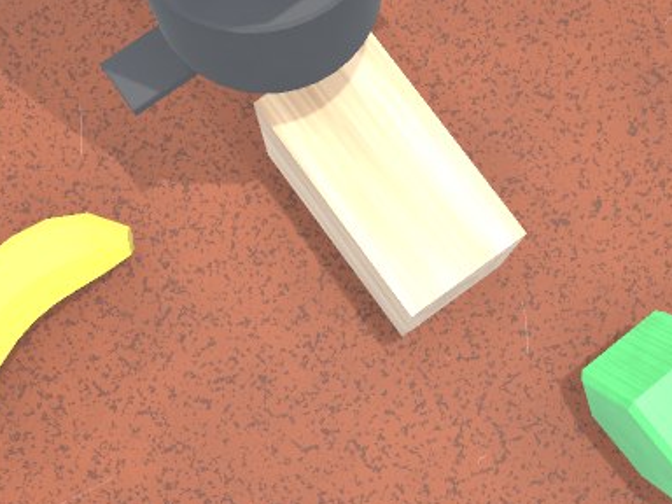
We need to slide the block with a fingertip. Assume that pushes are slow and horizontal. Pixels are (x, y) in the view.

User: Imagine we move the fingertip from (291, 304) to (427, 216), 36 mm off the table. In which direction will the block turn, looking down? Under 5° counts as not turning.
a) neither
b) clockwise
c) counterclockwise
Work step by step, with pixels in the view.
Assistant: In the view, it goes mostly right.
The center of mass is at (385, 190).
The push's line passes below the center of mass.
Pushing right, below the center of mass, turns it counterclockwise.
Answer: c
